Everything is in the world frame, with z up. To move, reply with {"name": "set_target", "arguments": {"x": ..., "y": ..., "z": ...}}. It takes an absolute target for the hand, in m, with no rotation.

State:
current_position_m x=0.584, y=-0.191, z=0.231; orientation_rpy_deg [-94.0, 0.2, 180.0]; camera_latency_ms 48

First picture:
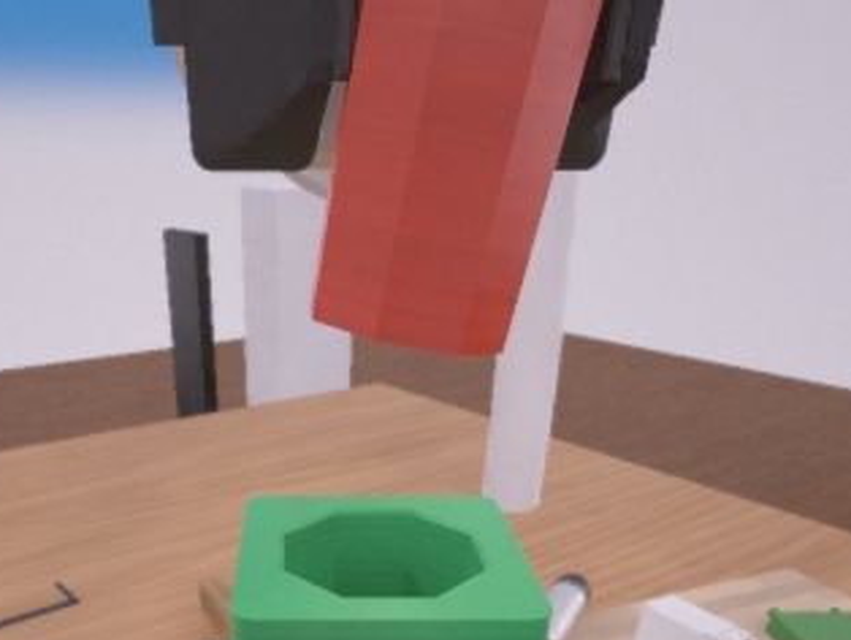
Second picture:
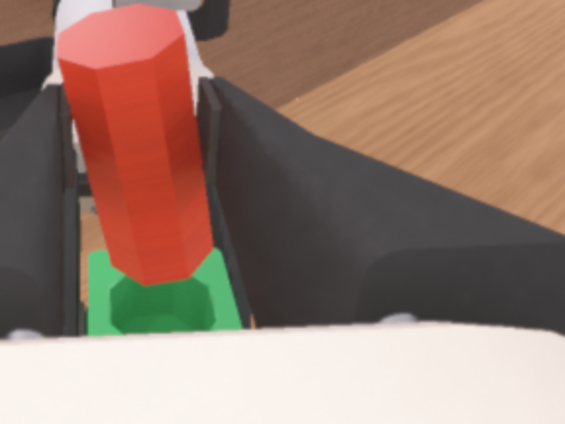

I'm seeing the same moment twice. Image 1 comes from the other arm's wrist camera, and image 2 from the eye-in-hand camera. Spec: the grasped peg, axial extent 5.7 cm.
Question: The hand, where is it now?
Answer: x=0.584, y=-0.191, z=0.231
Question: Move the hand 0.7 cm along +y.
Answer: {"name": "set_target", "arguments": {"x": 0.584, "y": -0.184, "z": 0.231}}
